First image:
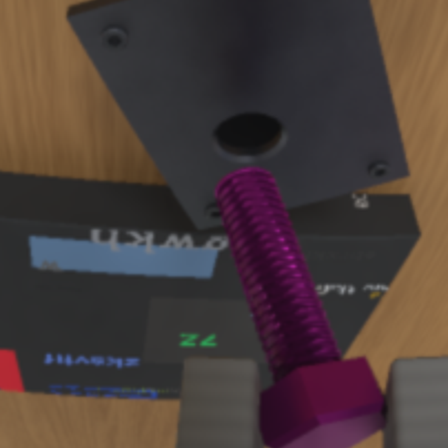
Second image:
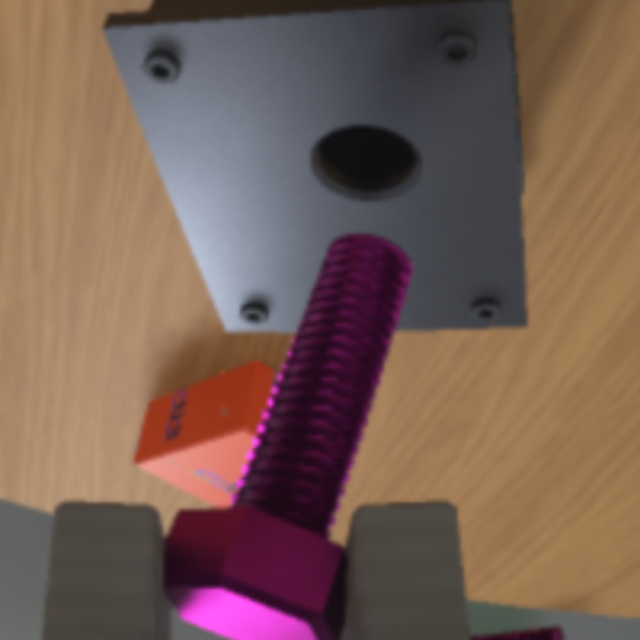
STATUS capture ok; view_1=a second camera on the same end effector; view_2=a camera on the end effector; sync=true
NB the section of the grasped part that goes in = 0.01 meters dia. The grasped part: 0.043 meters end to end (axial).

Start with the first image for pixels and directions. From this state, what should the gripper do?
Tilt the grasped part's tail end 10° left, pivoting on its tip. Move the grasped part 1.7 mm right and 2.5 mm farther from the camera. Then push it straight in.
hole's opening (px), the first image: (249, 138)
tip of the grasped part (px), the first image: (244, 185)
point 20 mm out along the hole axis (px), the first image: (261, 236)
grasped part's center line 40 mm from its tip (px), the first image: (326, 420)
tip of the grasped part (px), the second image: (370, 260)
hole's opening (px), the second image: (366, 164)
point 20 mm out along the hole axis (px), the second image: (349, 307)
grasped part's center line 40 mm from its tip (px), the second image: (251, 594)
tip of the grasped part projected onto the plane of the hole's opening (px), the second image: (378, 180)
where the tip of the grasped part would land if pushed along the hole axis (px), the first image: (238, 130)

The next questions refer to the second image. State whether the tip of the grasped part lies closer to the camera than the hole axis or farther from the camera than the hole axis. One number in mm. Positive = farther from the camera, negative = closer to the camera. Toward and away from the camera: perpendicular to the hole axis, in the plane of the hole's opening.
+2.5
